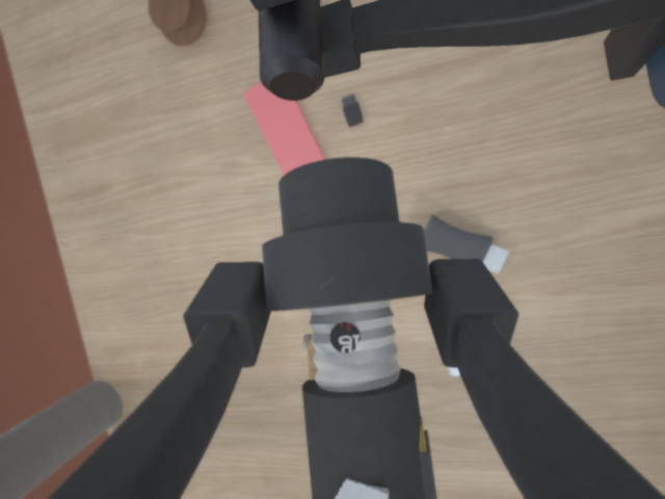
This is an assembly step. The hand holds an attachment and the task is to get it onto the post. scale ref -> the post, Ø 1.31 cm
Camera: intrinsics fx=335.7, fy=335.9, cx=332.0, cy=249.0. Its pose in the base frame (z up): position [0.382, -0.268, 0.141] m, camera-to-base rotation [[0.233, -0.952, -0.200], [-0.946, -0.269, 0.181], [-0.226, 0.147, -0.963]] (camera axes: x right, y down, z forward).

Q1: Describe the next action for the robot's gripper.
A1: Tilt the attachment's tail end 3.2° to the left, pivoting on its leading end. Shift the attachment 8 mm to the left. Then push it straight on.
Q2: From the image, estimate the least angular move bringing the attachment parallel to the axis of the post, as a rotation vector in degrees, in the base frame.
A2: [-1, 1, -3]
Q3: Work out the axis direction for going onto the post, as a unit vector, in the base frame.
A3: [0.90, 0.34, -0.27]
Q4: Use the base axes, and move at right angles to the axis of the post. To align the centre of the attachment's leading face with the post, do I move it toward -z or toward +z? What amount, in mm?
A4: +z, 2 mm
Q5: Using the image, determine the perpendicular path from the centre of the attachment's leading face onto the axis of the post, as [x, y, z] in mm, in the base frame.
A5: [-2.1, 7.0, 1.9]
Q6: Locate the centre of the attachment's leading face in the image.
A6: [335, 179]
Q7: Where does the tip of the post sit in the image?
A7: [292, 87]
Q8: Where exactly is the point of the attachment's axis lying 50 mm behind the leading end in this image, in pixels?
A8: [366, 454]
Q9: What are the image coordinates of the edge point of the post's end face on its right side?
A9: [315, 86]
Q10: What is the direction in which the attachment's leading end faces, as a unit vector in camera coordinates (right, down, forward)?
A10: [-0.11, -0.99, 0.13]
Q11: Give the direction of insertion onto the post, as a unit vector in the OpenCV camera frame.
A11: [-0.05, -0.99, 0.14]
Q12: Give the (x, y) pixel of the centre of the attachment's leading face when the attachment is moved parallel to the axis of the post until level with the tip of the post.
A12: [330, 85]
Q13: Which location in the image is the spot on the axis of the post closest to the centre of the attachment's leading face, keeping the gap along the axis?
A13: [296, 181]
